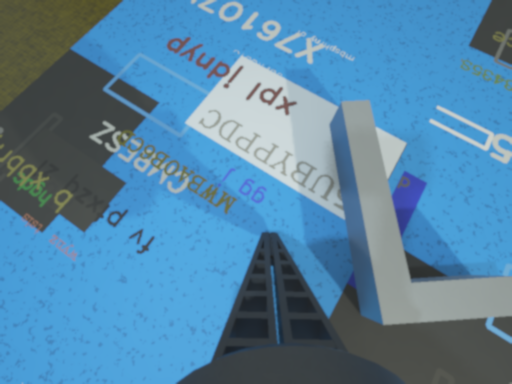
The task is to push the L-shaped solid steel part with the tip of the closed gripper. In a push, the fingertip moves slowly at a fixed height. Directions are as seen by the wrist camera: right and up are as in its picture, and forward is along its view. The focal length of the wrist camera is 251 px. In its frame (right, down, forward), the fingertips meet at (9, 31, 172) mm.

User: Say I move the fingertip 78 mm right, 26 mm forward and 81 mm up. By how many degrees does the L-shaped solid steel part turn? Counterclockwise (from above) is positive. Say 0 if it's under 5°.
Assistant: -22

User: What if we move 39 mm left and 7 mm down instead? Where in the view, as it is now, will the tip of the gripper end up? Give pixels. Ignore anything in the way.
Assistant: (212, 247)

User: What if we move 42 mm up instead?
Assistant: (269, 175)

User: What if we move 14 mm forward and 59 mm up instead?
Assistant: (268, 153)
